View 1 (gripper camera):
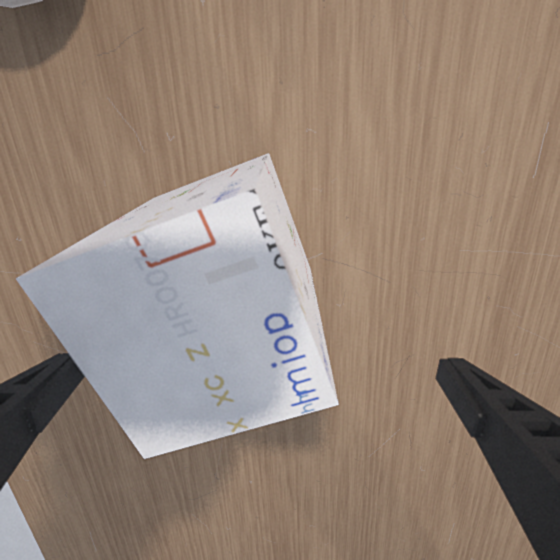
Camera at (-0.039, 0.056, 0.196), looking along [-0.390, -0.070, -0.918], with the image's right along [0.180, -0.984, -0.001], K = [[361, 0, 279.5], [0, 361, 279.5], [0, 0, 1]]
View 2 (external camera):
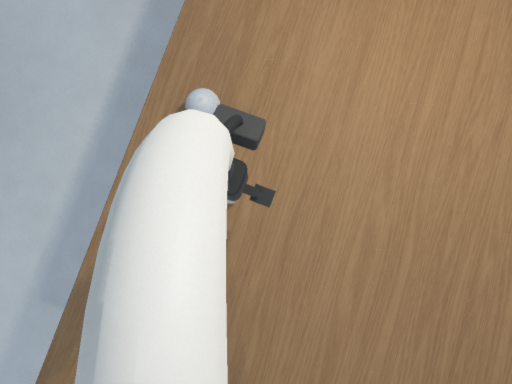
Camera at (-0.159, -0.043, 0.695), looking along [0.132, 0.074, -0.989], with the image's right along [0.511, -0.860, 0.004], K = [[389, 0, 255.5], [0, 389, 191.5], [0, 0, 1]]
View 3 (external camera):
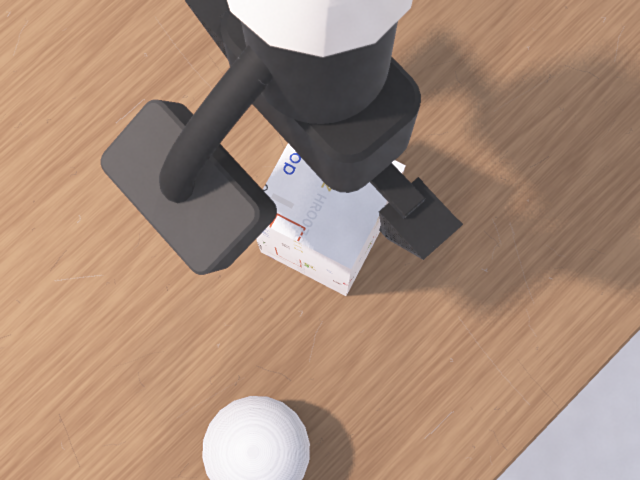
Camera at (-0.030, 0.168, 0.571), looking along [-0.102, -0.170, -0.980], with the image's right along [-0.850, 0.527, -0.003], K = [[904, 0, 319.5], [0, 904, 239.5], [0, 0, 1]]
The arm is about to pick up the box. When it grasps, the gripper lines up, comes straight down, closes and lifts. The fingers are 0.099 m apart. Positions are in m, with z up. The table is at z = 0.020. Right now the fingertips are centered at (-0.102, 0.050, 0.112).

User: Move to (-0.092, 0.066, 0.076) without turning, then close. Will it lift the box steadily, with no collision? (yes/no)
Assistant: yes

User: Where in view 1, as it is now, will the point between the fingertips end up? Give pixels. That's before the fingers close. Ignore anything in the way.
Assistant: (228, 274)

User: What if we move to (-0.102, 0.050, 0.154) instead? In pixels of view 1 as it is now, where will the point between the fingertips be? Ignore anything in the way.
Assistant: (249, 509)

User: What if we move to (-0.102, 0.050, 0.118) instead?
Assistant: (260, 379)

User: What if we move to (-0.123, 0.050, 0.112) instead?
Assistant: (252, 422)

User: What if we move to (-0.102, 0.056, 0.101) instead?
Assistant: (244, 340)

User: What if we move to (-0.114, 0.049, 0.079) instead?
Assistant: (262, 337)
